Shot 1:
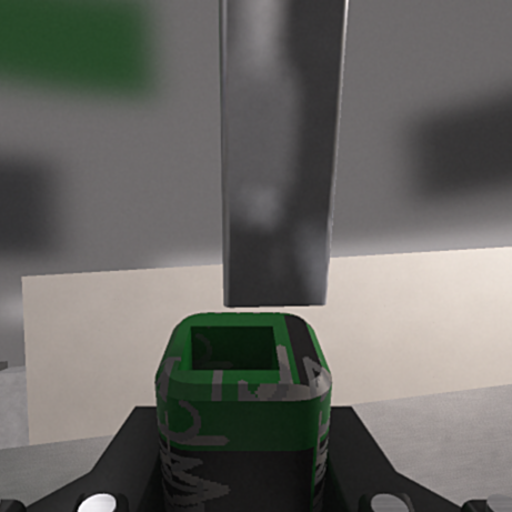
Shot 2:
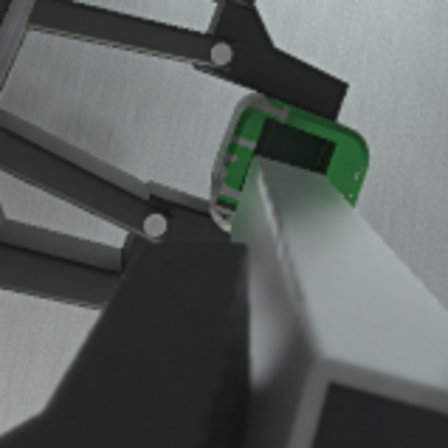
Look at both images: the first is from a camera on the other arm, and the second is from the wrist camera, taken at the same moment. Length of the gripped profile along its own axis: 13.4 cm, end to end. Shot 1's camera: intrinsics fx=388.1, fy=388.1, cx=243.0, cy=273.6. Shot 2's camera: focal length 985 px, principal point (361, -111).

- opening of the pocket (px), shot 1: (230, 345)
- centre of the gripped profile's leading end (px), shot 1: (269, 288)
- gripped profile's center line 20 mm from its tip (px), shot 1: (272, 158)
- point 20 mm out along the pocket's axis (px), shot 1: (228, 228)
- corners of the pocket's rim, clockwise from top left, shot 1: (190, 325), (272, 325), (280, 370), (177, 370)
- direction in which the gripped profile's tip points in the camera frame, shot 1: [0.00, 0.95, 0.31]
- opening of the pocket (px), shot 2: (288, 166)
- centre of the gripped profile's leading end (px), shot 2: (278, 204)
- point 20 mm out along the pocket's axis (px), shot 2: (295, 177)
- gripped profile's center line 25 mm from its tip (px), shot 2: (286, 225)
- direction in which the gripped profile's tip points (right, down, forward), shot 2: [-0.13, 0.18, 0.98]
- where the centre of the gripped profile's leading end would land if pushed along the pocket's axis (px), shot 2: (276, 197)
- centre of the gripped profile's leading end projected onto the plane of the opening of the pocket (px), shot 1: (268, 346)
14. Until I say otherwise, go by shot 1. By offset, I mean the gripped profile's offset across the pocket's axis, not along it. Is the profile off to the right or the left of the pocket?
It's off to the right.
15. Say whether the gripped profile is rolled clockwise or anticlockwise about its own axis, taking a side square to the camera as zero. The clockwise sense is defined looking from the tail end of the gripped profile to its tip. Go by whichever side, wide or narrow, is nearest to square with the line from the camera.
anticlockwise
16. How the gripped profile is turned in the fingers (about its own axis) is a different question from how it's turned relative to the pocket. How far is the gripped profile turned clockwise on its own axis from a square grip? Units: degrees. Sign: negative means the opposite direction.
16
